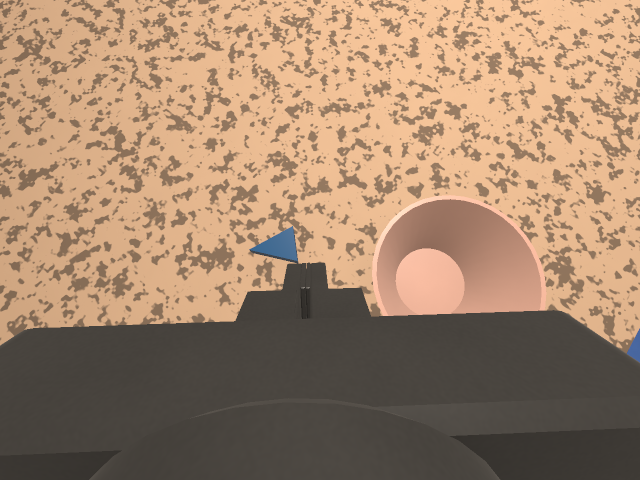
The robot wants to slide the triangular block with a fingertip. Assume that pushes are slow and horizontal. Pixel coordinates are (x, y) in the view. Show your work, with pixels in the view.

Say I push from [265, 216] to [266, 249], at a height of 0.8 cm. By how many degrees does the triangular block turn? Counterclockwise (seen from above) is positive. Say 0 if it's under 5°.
Center of mass: [280, 247]
Looking along the push, its line passes 1.4 cm right of the center of mass.
Pushing on the right turns it counterclockwise.
Answer: 49
